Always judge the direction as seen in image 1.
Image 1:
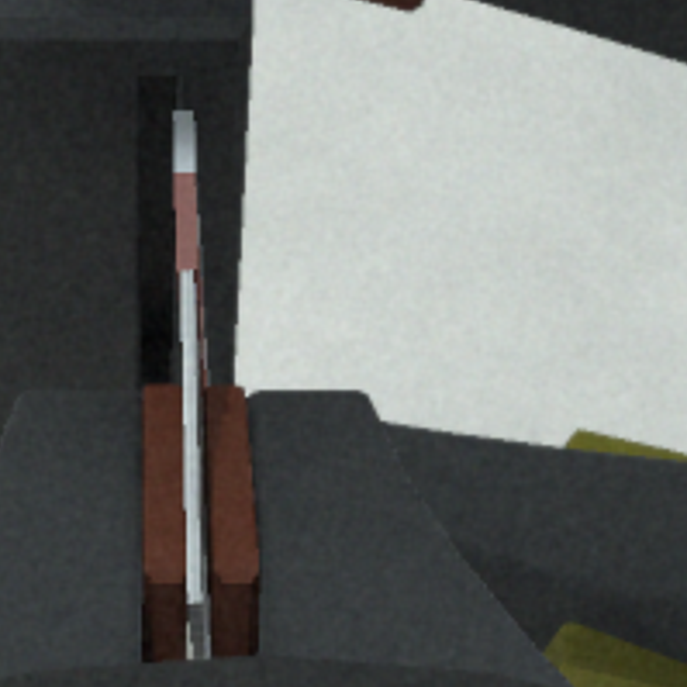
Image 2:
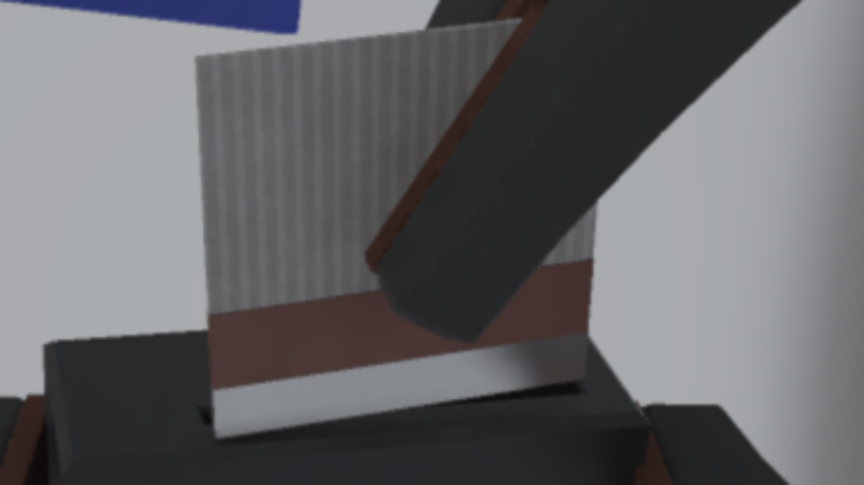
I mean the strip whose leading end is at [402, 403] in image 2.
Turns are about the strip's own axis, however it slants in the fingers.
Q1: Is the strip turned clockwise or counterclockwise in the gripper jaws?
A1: counterclockwise

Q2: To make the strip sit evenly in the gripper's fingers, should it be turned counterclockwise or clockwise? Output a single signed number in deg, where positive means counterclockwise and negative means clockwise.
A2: -3.0

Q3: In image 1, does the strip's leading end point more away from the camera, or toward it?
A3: away
